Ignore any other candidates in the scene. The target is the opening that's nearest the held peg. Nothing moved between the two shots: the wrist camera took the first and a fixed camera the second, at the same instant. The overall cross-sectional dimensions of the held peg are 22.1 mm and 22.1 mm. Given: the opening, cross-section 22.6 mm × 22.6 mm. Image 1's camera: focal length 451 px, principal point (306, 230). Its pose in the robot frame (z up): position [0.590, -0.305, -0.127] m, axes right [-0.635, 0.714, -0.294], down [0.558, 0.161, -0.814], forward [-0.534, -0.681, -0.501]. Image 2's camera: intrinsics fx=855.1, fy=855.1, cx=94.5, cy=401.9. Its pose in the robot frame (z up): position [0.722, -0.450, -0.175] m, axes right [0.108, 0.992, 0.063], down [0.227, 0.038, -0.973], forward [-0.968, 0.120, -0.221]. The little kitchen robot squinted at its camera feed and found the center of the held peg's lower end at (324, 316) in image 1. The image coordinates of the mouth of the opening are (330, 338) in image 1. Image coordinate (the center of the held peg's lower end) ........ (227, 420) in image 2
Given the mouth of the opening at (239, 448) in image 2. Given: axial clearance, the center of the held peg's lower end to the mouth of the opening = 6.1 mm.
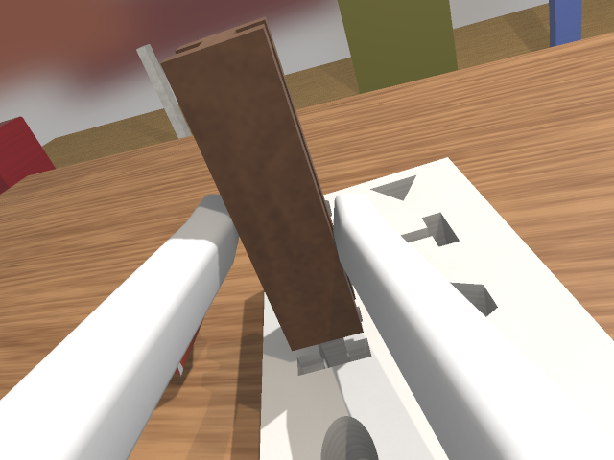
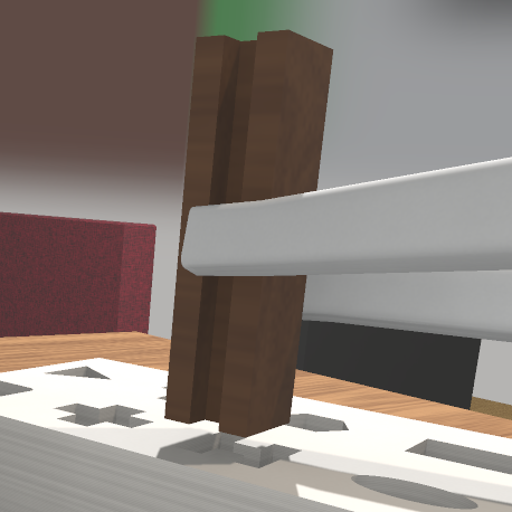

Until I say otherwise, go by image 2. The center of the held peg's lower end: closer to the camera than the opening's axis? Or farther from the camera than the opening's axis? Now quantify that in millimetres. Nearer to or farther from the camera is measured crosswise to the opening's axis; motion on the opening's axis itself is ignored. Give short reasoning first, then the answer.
Image 2: tip at (227, 420), opening at (239, 448)
Image 1: tip at (324, 316), opening at (330, 338)
Let g be the gap along the axis, d the offset away from image 2's camera, and s the offset to the right in image 2
s ≈ -3.4 mm
In image 2 it looks 6.4 mm out along the axis: 0.97 g + 0.26 d = 6.4
In image 1 it looks 0.7 mm across the axis (right is positive): 0.95 d + 0.32 s = 0.7
Solving: g = 6.1 mm, d = 1.9 mm
Final answer: Farther, 1.9 mm
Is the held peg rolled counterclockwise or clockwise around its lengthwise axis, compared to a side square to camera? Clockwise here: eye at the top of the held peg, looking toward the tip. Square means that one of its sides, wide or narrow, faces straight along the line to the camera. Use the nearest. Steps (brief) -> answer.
Across its tip, its midline runs from (189, 411) to (268, 430)
Square to the camera, that would run from (182, 416) to (273, 425)
So it's rolled about 29° clockwise
Final answer: Clockwise
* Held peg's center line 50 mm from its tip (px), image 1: (271, 179)
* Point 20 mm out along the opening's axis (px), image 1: (312, 291)
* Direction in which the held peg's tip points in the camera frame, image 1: [0.29, 0.81, 0.50]
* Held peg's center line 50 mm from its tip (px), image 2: (248, 209)
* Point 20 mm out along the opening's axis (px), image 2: (247, 367)
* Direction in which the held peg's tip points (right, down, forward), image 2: [-0.06, 0.97, 0.22]
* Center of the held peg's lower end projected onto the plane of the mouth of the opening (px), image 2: (225, 445)
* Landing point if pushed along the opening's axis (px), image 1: (329, 330)
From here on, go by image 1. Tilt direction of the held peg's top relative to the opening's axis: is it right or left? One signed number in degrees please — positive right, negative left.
0
